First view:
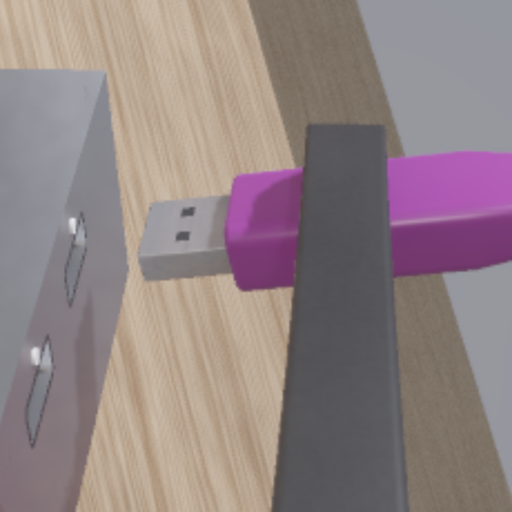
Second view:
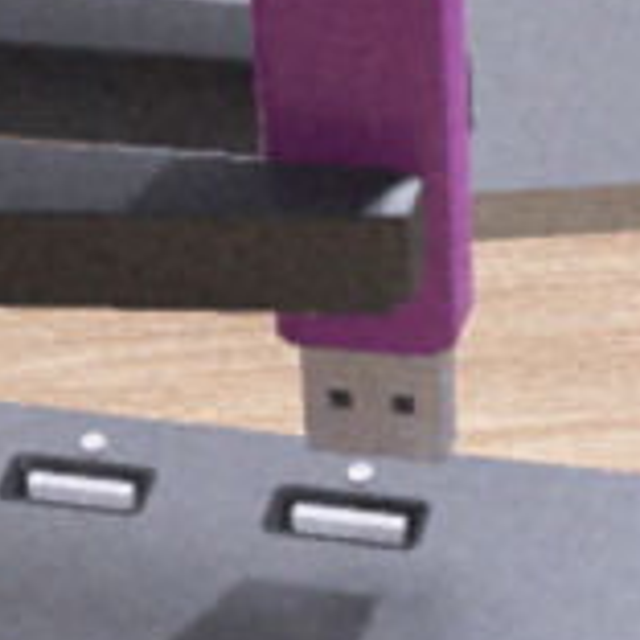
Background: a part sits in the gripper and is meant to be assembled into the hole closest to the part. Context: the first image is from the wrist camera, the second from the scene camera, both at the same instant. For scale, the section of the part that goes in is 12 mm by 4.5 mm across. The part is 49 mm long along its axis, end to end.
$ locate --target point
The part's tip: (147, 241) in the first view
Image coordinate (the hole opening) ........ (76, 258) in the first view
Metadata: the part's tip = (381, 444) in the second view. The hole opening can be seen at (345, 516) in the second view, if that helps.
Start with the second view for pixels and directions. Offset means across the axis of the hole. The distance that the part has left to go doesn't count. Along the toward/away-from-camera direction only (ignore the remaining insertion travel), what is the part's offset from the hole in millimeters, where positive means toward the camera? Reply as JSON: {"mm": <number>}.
{"mm": 0.8}

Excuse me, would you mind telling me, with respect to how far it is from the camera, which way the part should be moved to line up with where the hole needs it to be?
Farther from the camera

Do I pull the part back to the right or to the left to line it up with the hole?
left

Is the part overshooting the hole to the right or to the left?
right

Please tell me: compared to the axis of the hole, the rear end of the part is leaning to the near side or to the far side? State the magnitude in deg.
far side, 9°

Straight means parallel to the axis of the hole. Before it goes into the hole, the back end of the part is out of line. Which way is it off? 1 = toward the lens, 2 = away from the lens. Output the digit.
2

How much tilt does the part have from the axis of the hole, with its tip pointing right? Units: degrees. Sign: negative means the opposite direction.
-1

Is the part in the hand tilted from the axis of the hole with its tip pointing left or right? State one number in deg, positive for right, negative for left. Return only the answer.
-1
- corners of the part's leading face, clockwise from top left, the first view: (150, 201), (158, 227), (144, 283), (136, 256)
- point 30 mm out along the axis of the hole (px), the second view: (321, 247)
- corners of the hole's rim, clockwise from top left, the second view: (282, 488), (423, 505), (410, 545), (268, 527)
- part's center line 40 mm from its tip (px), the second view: (358, 10)
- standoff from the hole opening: 8.9 mm
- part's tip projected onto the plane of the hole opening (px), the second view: (387, 520)
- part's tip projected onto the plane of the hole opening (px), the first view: (80, 240)

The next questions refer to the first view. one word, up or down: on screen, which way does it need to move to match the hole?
down
